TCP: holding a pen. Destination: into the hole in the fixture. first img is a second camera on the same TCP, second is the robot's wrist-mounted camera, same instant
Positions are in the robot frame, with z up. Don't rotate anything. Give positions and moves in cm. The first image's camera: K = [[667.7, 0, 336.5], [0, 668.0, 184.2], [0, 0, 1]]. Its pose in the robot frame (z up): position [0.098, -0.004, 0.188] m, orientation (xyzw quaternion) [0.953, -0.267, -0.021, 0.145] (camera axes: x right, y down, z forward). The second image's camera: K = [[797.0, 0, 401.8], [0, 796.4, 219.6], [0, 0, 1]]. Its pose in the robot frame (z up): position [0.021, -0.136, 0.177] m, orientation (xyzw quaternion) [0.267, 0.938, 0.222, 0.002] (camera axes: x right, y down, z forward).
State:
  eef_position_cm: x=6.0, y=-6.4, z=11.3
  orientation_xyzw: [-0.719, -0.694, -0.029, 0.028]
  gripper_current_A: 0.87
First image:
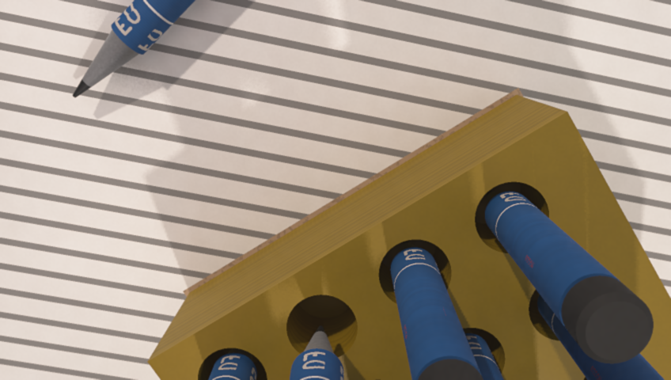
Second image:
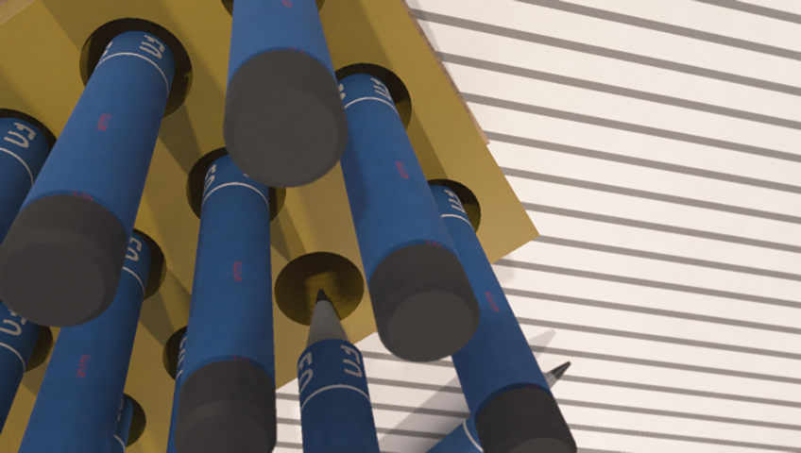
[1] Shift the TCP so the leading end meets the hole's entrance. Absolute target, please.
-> x=6.0, y=-6.4, z=11.3
